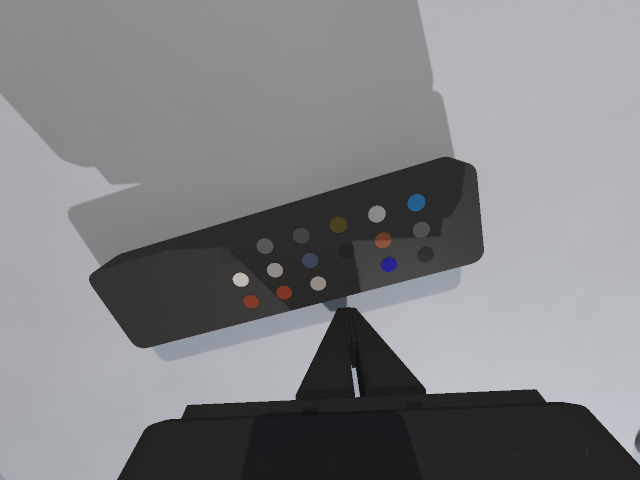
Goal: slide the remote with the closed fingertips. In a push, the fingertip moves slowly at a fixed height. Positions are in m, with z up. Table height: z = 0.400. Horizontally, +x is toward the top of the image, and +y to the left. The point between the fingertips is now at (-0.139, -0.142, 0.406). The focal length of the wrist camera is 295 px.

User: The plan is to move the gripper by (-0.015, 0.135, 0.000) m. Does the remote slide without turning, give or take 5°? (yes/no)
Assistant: yes

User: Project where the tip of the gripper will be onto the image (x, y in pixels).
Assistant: (95, 344)

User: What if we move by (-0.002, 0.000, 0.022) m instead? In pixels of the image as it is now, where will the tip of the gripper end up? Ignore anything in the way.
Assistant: (350, 352)

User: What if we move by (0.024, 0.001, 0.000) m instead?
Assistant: (346, 280)

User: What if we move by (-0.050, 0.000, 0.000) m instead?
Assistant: (343, 388)
